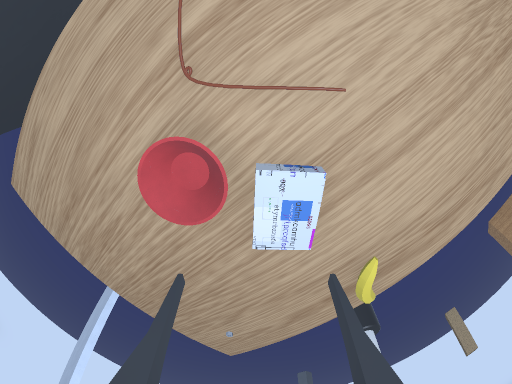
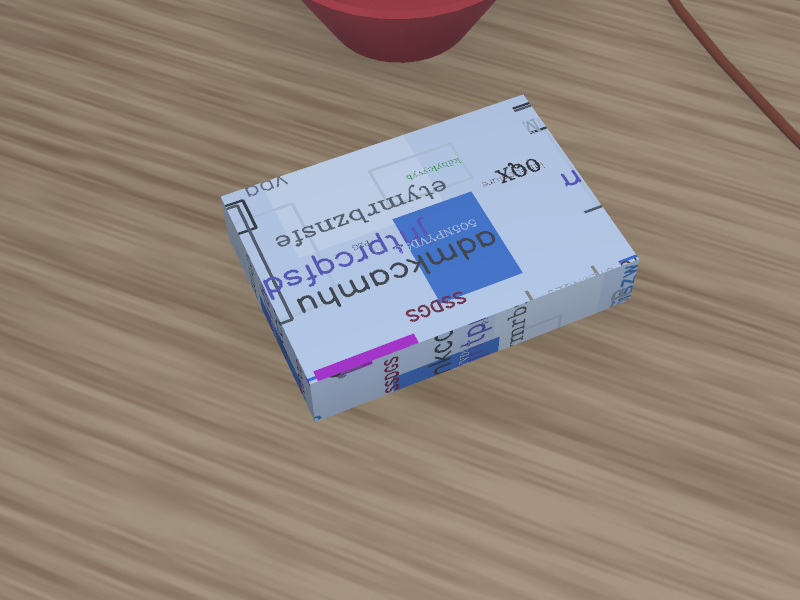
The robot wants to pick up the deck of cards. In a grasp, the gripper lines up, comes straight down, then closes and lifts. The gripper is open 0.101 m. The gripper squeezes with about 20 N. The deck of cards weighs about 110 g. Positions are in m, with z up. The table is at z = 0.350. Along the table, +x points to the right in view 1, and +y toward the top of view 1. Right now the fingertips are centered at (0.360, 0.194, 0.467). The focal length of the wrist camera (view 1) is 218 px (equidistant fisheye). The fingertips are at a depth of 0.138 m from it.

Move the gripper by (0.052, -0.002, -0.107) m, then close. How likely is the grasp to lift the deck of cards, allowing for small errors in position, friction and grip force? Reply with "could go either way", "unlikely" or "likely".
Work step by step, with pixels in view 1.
Open fingertips: (258, 205) and (346, 204)
Their height above the table: 0.010 m
Way in: a finger hits the deck of cards at (258, 212).
Answer: unlikely

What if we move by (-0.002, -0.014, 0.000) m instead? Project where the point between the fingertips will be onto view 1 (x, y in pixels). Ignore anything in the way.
(253, 293)

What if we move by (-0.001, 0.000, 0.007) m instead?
(254, 289)
